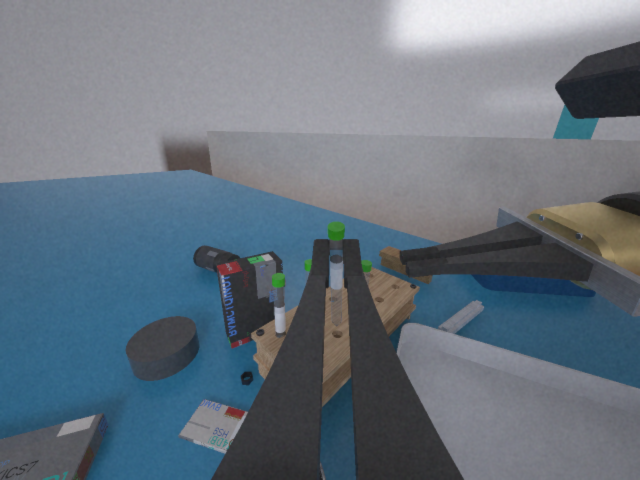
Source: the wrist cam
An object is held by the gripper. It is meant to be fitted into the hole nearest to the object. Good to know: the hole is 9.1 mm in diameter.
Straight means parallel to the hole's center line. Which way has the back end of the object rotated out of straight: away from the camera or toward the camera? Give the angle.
Toward the camera, 16°

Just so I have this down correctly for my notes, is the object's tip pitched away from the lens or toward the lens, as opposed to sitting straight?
Away

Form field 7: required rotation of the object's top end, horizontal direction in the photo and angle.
Right, 2°

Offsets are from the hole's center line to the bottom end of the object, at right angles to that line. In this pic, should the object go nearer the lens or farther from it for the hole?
Farther

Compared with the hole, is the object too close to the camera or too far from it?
Too close

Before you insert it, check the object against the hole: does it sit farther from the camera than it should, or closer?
Closer
